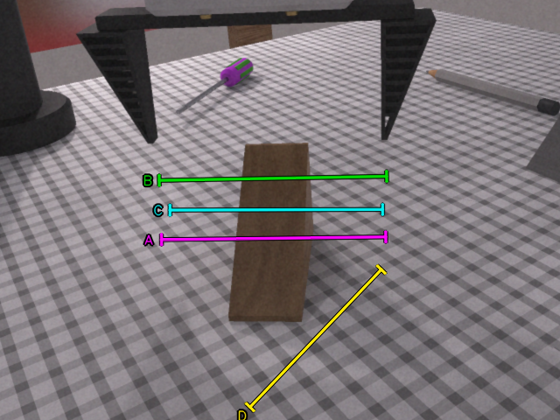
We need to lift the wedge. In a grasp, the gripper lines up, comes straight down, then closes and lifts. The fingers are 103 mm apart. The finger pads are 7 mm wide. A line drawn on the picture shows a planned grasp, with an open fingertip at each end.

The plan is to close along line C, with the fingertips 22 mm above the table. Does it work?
Yes.
